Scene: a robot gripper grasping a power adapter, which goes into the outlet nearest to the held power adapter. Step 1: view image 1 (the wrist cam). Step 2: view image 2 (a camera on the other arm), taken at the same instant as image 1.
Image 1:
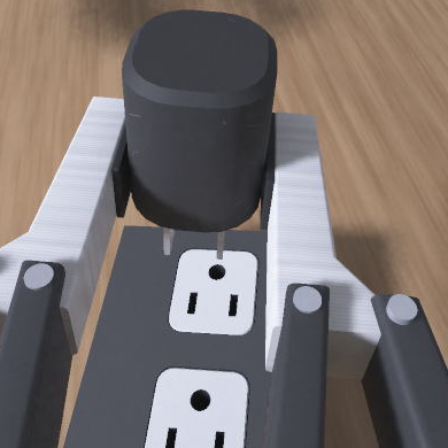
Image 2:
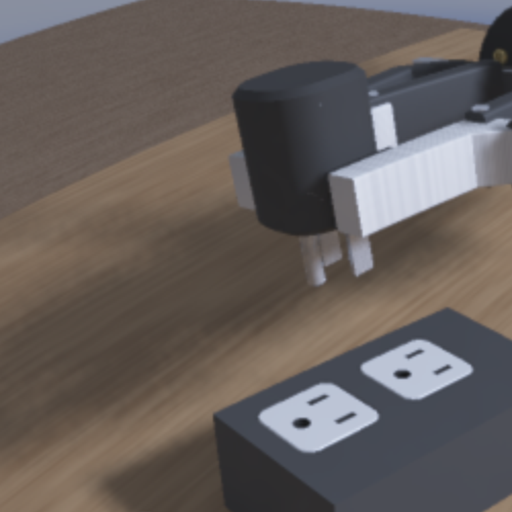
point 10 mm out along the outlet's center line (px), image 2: (316, 386)
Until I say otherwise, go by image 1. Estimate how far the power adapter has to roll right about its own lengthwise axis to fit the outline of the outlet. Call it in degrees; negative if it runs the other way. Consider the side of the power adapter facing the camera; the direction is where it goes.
-2
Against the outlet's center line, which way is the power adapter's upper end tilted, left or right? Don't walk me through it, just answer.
right
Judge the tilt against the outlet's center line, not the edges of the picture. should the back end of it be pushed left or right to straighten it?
left
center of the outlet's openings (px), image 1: (214, 288)
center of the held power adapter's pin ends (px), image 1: (196, 230)
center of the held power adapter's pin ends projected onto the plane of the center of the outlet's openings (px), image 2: (337, 405)
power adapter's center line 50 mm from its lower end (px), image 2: (300, 96)
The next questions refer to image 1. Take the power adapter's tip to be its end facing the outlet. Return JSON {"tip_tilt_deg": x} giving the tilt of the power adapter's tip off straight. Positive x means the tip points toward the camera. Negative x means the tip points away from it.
{"tip_tilt_deg": 2}
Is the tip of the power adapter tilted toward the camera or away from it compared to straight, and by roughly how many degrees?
Toward the camera, 2°
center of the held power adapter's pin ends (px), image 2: (333, 274)
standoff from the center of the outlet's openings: 42.7 mm
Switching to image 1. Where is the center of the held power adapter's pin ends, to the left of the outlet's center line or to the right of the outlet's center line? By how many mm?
left, 2.0 mm
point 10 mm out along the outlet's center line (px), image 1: (211, 272)
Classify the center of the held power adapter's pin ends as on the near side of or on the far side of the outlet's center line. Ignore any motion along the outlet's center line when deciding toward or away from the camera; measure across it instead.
near side
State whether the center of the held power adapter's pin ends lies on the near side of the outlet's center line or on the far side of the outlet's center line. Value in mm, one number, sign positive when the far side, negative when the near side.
-7.3
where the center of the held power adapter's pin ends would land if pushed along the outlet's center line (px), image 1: (212, 311)
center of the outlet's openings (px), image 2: (317, 415)
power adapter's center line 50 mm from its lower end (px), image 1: (201, 71)
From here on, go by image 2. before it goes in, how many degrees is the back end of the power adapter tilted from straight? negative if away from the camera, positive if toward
-3°
